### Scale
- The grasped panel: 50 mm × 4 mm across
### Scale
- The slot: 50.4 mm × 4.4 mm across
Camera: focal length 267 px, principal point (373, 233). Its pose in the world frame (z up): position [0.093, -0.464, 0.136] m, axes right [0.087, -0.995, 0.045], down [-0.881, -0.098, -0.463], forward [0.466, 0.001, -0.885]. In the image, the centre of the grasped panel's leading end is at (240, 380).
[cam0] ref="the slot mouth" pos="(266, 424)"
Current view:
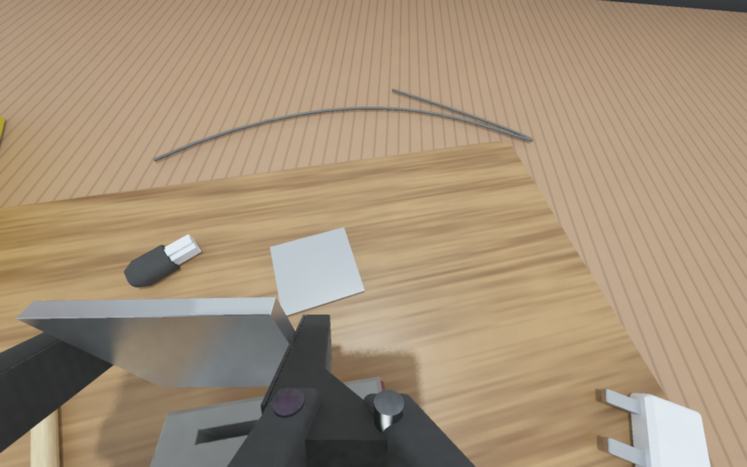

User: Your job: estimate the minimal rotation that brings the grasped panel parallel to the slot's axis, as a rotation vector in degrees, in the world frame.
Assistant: [2, 1, -1]
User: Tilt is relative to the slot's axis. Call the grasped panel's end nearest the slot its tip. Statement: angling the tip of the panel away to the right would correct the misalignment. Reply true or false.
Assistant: false
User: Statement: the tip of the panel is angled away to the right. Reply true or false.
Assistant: true
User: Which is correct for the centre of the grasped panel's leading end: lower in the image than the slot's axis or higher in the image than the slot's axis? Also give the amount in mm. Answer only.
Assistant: higher, 6.9 mm
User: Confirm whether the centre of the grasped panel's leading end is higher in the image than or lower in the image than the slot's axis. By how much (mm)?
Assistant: higher, 6.9 mm
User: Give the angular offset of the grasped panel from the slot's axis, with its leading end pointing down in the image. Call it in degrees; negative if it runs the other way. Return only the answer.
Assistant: 0
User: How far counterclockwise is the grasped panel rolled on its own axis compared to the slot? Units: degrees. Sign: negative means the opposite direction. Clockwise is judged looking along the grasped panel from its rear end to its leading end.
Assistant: -9
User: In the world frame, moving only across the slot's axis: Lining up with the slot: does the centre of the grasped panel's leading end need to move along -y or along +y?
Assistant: -y
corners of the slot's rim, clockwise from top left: (198, 429), (332, 405), (332, 419), (194, 444)
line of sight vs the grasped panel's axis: 30°
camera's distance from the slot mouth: 13.2 cm
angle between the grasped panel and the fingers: 59°
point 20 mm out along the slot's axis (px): (249, 412)
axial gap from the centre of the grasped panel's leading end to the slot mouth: 30.0 mm
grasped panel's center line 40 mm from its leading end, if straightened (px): (175, 321)
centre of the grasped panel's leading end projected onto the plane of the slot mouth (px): (267, 403)
